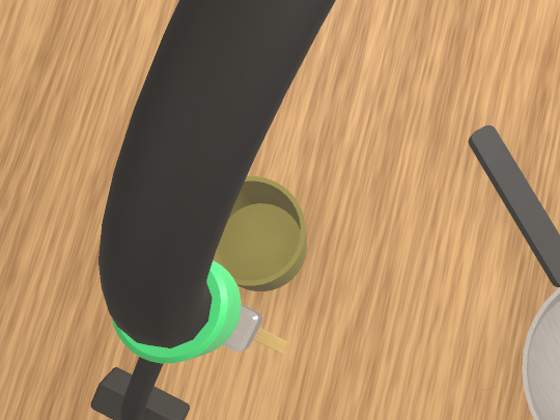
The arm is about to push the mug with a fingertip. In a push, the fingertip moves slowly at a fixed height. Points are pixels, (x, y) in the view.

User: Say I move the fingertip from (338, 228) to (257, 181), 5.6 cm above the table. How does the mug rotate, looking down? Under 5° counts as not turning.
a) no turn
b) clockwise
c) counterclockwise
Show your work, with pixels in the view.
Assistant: In the view, it goes mostly left.
The center of mass is at (251, 233).
The push's line passes above the center of mass.
Pushing left, above the center of mass, turns it counterclockwise.
Answer: c
